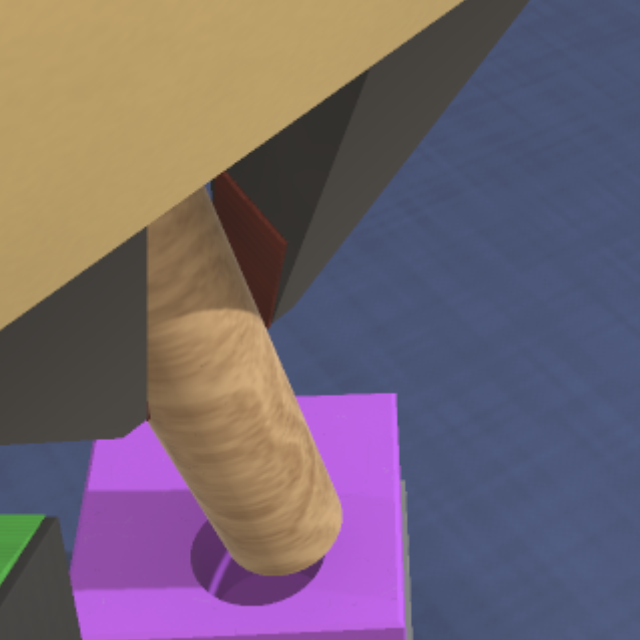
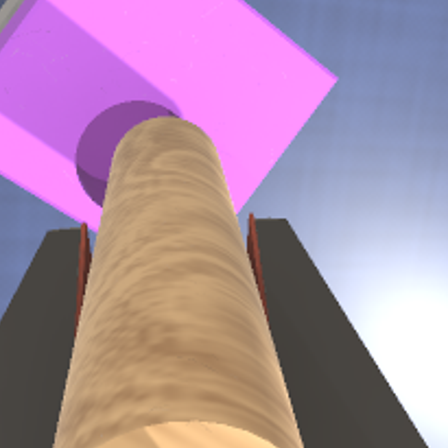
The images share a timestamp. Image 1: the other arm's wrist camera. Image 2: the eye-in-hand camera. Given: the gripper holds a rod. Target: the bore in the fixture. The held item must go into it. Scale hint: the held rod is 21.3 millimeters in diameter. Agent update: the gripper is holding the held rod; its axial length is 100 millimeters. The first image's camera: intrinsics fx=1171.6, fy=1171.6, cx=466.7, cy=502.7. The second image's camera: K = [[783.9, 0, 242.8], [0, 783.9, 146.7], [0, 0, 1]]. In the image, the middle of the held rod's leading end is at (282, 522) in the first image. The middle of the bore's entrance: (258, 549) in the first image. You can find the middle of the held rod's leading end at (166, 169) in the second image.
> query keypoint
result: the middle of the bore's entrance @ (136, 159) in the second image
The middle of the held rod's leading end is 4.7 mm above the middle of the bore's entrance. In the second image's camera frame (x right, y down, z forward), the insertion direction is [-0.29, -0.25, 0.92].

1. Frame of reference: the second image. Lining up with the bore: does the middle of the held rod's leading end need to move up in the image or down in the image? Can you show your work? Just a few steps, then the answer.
Tip at (166, 169), bore at (136, 159)
Gap along the axis ≈ 4.7 mm
Pushed straight in, it lands at (161, 163)
Its miss has a component of 5.7 px down in the image
Scale that way ≈ 4.79 px/mm
Offset = 5.7 / 4.79 = 1.2 mm
So: Up
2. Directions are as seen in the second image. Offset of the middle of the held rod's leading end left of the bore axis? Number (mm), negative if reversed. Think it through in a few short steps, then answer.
Tip at (166, 169), bore at (136, 159)
Gap along the axis ≈ 4.7 mm
Pushed straight in, it lands at (161, 163)
Its miss has a component of 25.5 px right
Scale that way ≈ 4.96 px/mm
Offset = 25.5 / 4.96 = 5.1 mm
So: -5.1
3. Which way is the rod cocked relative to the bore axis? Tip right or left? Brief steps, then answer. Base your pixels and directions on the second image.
Tip at (166, 169)
50 mm back along its center line: (170, 273)
If it were straight, that would be at (237, 271)
The difference has a component of 66.1 px left
At about 7.21 px/mm, that's 66.1 / 7.21 = 9.2 mm
Its tail end leans asin(9.2 / 50) = 11° that way, so its tip points right
So: Right
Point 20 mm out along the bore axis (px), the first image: (242, 478)
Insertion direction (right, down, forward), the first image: [-0.01, 0.62, 0.78]
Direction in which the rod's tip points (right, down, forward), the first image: [0.13, 0.52, 0.84]
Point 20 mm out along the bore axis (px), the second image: (154, 189)
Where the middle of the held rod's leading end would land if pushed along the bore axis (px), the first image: (285, 538)
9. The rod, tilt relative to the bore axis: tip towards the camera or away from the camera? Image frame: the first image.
Away
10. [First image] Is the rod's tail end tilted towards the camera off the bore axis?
Yes
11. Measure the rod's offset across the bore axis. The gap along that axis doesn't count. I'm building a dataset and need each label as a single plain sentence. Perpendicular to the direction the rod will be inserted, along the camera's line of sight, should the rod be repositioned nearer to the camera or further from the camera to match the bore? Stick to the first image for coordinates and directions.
It should be repositioned nearer to the camera.
